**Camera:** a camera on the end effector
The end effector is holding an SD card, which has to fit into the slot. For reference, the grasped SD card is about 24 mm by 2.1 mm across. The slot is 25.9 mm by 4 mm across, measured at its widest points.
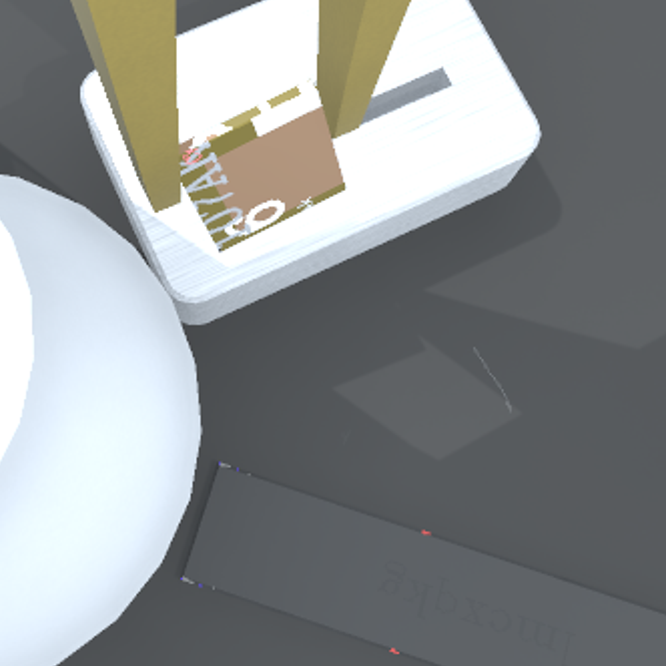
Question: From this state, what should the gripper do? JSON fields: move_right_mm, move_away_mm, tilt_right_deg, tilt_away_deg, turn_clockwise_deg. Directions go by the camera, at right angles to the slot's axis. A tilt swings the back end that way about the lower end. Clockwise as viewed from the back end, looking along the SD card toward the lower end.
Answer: {"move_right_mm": 12.4, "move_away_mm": 28.5, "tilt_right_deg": 16, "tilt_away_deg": -7, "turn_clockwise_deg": 0}

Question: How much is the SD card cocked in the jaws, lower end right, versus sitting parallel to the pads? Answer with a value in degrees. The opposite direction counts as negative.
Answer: 11
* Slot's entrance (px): (385, 103)
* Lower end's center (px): (281, 216)
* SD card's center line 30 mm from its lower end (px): (243, 126)
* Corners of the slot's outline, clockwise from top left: (317, 121), (442, 67), (452, 85), (326, 140)
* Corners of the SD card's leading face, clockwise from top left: (215, 243), (341, 180), (346, 189), (220, 253)
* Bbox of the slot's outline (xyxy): [317, 67, 452, 140]
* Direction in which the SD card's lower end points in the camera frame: [0.20, 0.47, 0.86]
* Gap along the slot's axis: 7.7 mm
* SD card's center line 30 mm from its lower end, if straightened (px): (290, 159)
